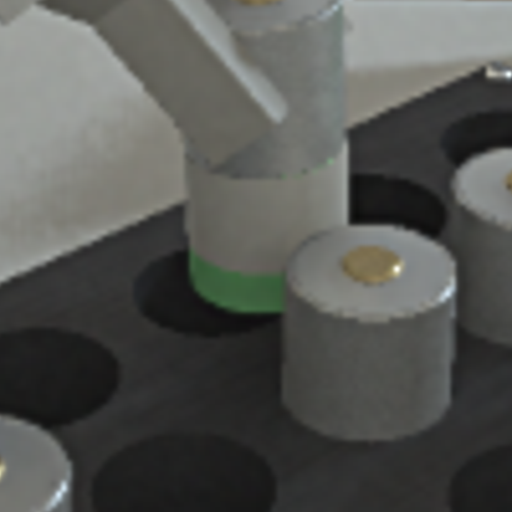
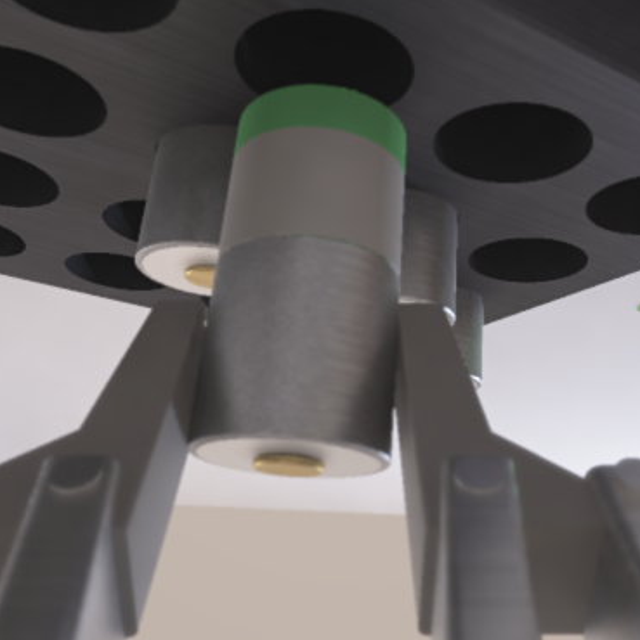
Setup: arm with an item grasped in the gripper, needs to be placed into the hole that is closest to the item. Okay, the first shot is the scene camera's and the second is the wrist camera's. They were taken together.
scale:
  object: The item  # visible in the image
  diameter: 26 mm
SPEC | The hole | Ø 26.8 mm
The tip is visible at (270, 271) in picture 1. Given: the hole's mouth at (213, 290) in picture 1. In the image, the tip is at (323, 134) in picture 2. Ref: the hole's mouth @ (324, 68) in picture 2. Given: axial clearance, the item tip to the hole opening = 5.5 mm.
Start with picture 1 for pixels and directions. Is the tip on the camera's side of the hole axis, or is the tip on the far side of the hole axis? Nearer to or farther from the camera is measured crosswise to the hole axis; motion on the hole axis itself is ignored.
camera's side
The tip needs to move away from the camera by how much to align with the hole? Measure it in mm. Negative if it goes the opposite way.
3
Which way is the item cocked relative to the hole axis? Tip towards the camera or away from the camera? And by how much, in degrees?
1° towards
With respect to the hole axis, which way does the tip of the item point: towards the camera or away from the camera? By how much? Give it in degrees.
1° towards
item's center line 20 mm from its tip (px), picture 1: (266, 163)
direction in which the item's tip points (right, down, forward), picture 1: [0.00, 0.92, 0.38]
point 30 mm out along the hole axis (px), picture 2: (304, 254)
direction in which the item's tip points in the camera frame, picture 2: [0.06, -0.88, 0.47]
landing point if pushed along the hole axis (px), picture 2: (326, 105)
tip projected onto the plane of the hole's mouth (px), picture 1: (270, 300)
